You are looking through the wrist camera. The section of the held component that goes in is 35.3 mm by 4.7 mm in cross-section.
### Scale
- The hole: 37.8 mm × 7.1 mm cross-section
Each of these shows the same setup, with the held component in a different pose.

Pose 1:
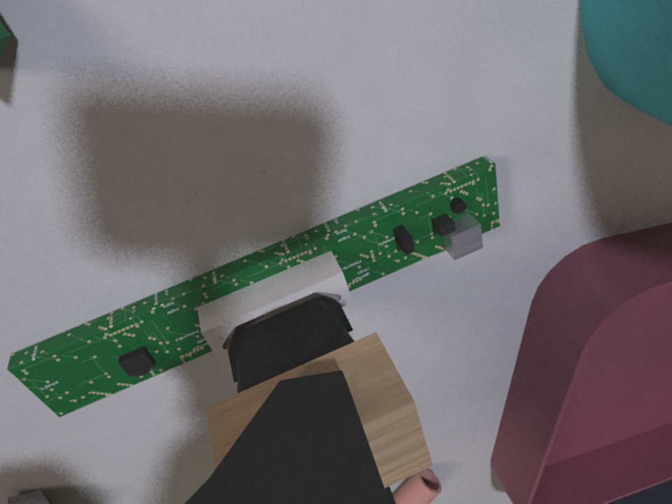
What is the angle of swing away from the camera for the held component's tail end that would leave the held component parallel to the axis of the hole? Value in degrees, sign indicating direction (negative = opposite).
0
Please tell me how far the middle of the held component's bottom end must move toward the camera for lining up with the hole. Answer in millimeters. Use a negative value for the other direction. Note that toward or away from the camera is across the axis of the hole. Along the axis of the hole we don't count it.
0.0
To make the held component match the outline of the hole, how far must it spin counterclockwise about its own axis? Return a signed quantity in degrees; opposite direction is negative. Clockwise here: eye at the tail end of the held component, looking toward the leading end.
0
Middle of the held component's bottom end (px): (280, 318)
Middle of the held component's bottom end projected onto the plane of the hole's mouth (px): (280, 317)
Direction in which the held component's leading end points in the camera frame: [-0.31, -0.55, 0.78]

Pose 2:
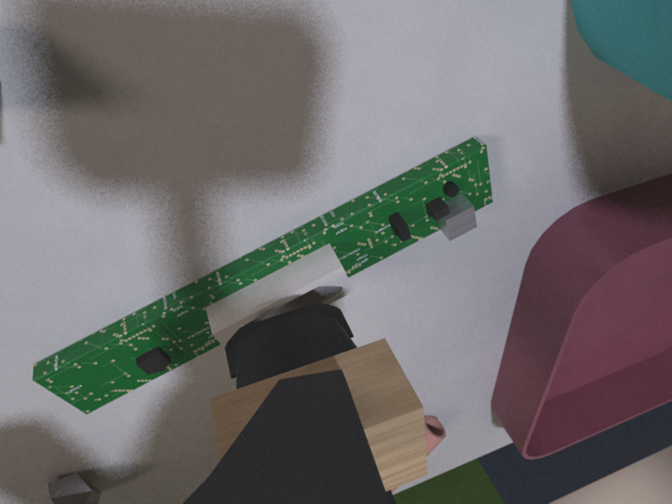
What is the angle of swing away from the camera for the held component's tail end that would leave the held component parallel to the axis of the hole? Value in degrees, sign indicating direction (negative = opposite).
7
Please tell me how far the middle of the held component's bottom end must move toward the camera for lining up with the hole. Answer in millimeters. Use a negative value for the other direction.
-4.2
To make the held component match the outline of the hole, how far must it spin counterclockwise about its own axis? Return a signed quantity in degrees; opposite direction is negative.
13
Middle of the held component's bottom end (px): (281, 319)
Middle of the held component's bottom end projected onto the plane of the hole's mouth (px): (275, 306)
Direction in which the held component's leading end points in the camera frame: [-0.31, -0.55, 0.78]

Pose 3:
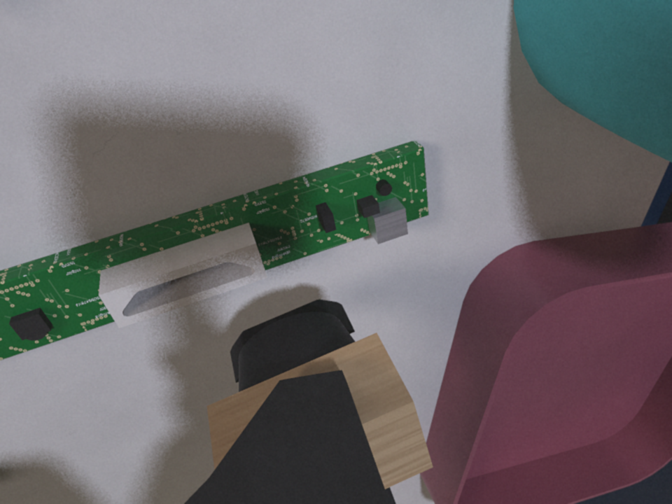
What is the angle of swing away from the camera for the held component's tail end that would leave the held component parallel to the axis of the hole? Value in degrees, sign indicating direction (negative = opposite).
1
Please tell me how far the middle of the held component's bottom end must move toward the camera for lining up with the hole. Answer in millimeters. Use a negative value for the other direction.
14.4
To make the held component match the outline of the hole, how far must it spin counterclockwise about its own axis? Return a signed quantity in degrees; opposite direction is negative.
-5
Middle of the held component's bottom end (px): (283, 320)
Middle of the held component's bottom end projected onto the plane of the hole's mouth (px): (277, 302)
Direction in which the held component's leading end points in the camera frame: [-0.29, -0.54, 0.79]

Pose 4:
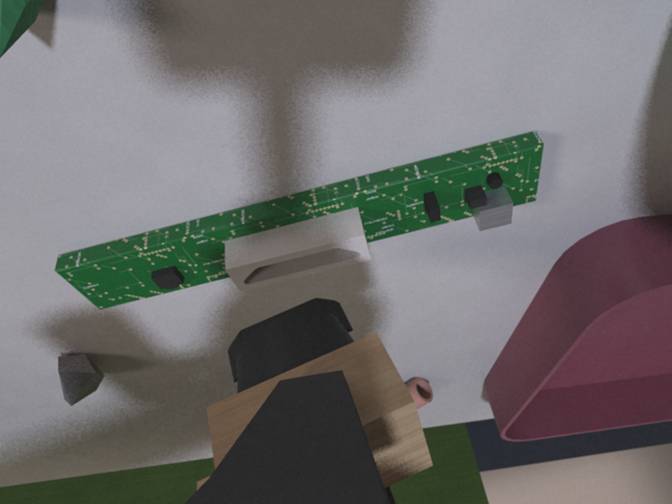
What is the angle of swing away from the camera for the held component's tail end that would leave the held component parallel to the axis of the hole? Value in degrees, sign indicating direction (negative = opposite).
16
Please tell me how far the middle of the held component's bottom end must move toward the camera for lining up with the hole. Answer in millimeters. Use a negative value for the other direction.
2.2
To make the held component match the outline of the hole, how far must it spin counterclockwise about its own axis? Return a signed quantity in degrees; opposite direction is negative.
1
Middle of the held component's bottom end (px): (280, 318)
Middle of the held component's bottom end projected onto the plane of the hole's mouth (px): (276, 271)
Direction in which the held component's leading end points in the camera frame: [-0.31, -0.55, 0.78]

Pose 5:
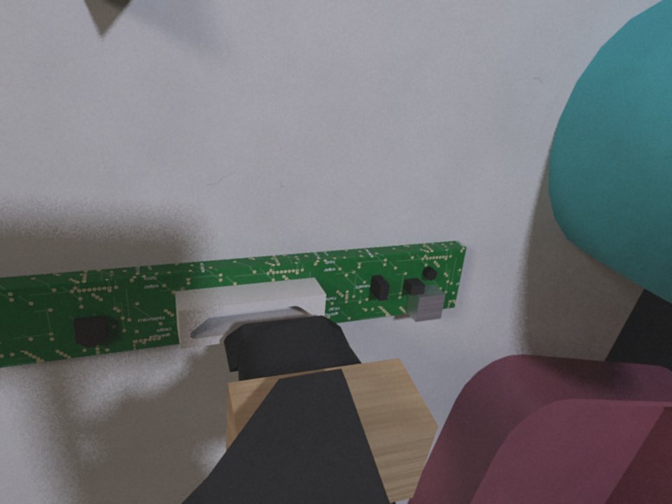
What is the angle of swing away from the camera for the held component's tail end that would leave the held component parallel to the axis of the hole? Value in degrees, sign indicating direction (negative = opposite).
-8
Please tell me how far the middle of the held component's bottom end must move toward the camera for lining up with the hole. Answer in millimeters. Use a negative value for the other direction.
2.5
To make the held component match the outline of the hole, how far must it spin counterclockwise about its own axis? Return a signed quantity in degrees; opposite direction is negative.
0
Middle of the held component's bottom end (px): (283, 325)
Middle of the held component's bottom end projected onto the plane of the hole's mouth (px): (280, 317)
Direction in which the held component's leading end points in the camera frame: [-0.31, -0.55, 0.78]
